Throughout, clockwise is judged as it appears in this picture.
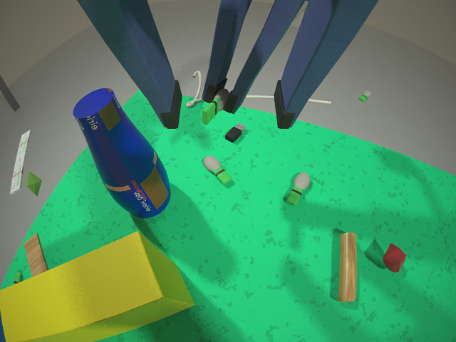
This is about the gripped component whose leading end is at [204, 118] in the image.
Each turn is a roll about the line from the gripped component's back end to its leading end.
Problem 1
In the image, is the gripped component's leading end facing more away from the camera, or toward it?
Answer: Toward

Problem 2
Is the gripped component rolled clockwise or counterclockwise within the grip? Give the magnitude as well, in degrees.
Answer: Counterclockwise, 15°
